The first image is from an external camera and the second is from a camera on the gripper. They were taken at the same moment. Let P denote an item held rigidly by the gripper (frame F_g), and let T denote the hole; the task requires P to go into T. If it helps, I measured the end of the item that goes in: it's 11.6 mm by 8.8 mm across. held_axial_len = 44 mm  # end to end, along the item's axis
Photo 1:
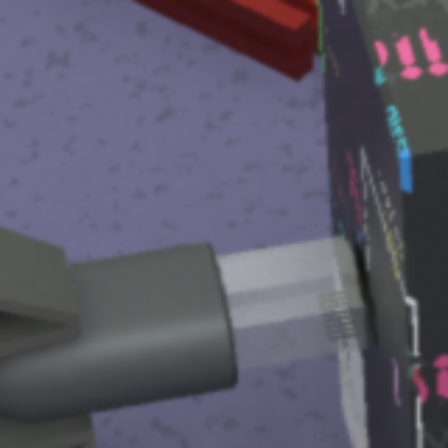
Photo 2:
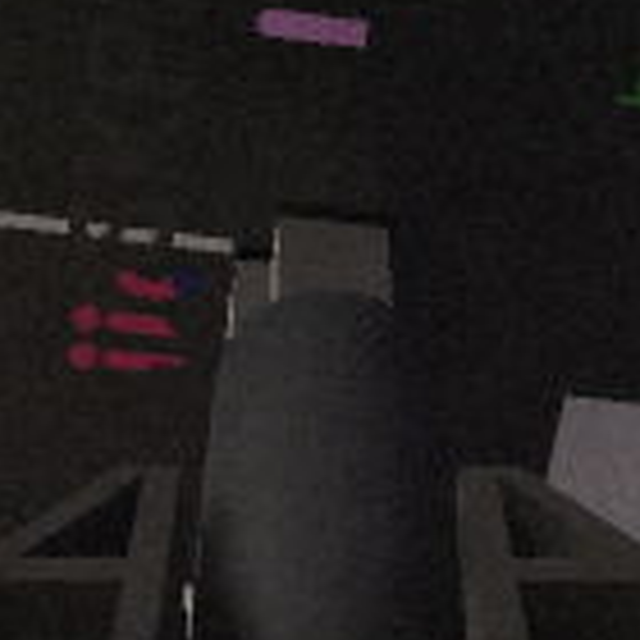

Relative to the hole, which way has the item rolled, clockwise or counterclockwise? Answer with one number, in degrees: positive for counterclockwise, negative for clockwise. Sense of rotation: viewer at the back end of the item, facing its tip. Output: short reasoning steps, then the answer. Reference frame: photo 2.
Across its tip, its midline runs from (249, 295) to (390, 311)
Matched to the hole, that would run from (249, 295) to (390, 311)
So it's rolled about 0°
=> 0
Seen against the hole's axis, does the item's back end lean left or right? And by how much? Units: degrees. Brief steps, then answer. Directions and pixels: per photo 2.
Tip at (320, 303)
30 mm back along its center line: (320, 592)
If it were straight, that would be at (319, 592)
The difference has a component of 0.8 px right
At about 20.48 px/mm, that's 0.8 / 20.48 = 0.0 mm
Its back end leans asin(0.0 / 30) = 0° that way
=> 0 degrees
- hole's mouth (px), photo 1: (365, 291)
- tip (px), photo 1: (356, 291)
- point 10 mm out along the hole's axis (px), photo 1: (278, 306)
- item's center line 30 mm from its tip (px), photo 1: (90, 336)
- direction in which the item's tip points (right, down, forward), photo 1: [0.97, -0.16, 0.18]
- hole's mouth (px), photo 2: (325, 296)
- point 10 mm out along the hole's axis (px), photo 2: (325, 376)
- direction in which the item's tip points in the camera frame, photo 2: [0.00, -0.44, 0.90]
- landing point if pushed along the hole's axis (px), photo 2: (320, 295)
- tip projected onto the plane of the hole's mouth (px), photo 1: (365, 289)
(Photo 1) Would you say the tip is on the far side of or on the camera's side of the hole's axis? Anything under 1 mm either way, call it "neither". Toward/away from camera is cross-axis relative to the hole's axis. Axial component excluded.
neither
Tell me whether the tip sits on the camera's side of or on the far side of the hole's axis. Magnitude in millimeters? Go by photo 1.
camera's side, 0.2 mm
